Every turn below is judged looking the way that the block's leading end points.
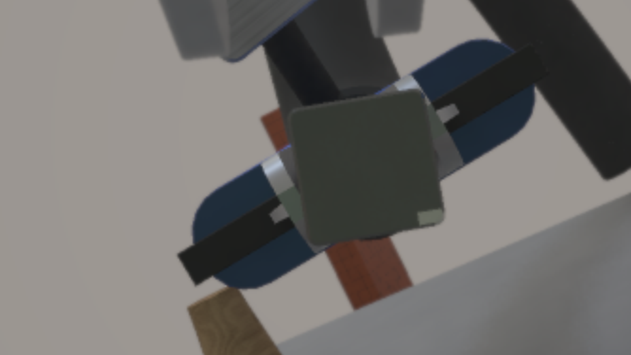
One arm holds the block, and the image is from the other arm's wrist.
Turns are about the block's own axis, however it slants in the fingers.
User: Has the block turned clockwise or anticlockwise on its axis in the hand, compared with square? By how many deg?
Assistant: anticlockwise, 21 degrees
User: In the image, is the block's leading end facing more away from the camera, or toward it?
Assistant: toward
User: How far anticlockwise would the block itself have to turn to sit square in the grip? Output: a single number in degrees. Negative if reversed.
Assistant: -21
